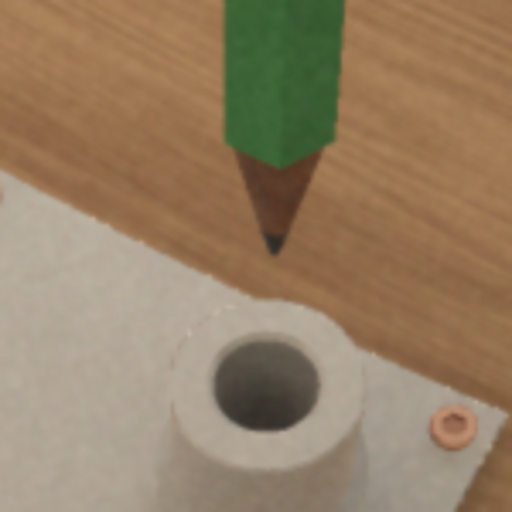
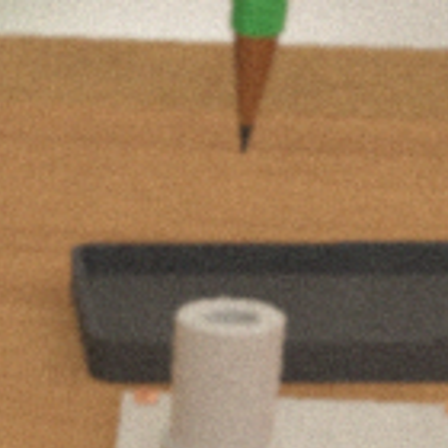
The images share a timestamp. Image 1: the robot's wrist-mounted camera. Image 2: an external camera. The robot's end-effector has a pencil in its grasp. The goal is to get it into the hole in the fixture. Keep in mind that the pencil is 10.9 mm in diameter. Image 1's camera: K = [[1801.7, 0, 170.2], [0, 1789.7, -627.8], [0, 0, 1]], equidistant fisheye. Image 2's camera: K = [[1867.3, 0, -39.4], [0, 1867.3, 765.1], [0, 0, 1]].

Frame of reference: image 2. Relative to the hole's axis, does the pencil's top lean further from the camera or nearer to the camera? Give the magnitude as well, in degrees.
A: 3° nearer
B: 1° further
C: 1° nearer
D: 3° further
A
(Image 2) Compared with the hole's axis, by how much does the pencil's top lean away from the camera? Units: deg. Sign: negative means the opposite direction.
-3
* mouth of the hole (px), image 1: [266, 383]
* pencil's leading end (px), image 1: [274, 251]
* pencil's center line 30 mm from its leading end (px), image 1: [280, 68]
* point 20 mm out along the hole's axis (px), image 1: [271, 307]
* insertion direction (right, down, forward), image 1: [0.02, 0.83, 0.56]
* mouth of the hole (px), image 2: [230, 315]
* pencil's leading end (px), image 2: [243, 152]
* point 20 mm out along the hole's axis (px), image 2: [237, 216]
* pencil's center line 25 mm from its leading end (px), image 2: [258, 18]
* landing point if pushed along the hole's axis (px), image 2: [230, 315]
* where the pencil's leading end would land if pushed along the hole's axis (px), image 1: [267, 381]
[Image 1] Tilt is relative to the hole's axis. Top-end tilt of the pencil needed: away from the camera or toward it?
The top end needs tilting 3° toward the camera.
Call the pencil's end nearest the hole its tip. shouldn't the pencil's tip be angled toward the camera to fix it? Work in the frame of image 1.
no
